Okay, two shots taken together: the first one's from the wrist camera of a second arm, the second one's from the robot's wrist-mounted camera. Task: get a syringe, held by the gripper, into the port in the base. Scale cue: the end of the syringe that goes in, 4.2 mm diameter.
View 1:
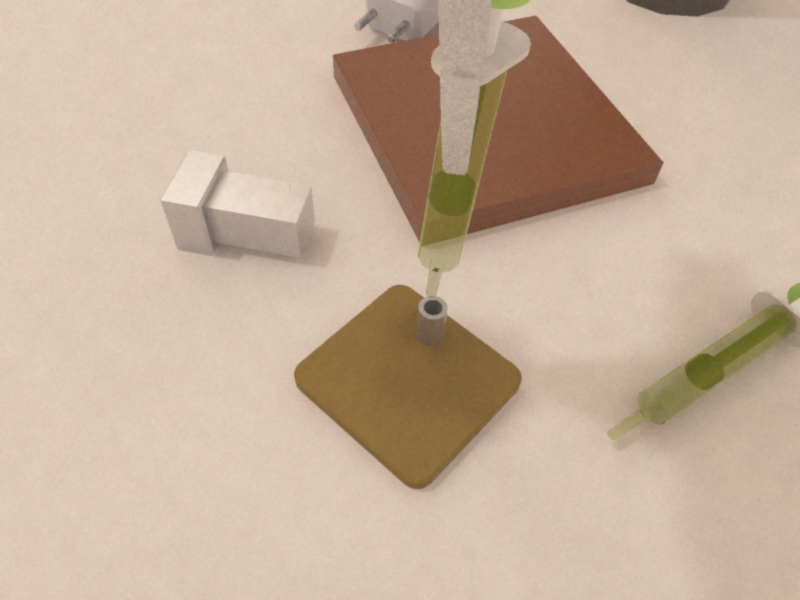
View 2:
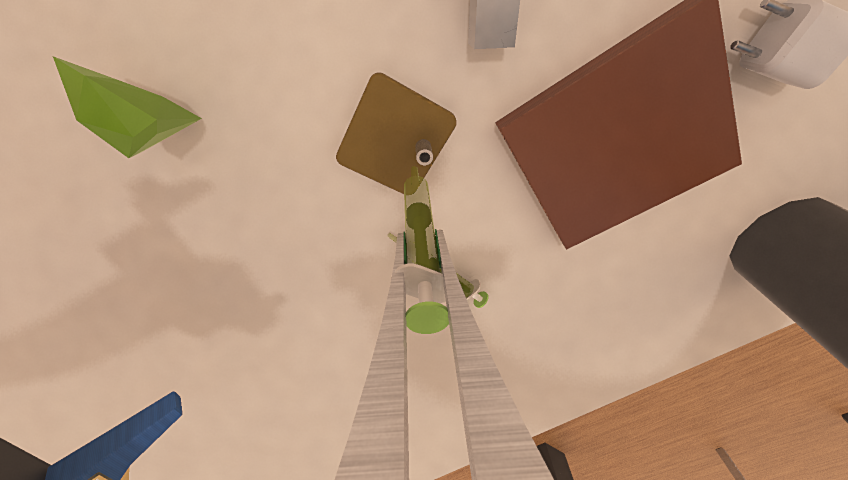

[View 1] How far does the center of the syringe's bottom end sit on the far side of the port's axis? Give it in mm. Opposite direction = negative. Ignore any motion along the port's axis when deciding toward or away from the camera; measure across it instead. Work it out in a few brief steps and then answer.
View 1: tip at [431, 293], port at [433, 307]
View 2: tip at [414, 168], port at [424, 157]
Let g be the gap along the axis, d the offset away from view 1's camera, and s the offset to the right in view 1
s ≈ -1.1 mm
In view 1 it looks 4.2 mm out along the axis: 0.59 g + 0.81 d = 4.2
In view 2 it looks -6.4 mm across the axis (right is positive): 1.0 d - 0.03 s = -6.4
Solving: g = 16.0 mm, d = -6.4 mm
Answer: -6.4
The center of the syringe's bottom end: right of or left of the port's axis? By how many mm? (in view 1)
left, 1.1 mm
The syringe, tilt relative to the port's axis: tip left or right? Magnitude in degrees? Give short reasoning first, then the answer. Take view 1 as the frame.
Tip at [431, 293]
50 mm back along its center line: [456, 175]
If it were straight, that would be at [444, 173]
The difference has a component of 11.6 px right
At about 3.99 px/mm, that's 11.6 / 3.99 = 2.9 mm
Its rear end leans asin(2.9 / 50) = 3° that way, so its tip points left
Answer: left, 3°
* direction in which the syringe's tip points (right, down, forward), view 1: [-0.09, 0.59, 0.81]
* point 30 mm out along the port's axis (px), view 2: [428, 181]
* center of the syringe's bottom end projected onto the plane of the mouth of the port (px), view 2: [413, 157]
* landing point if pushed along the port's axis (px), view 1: [427, 322]
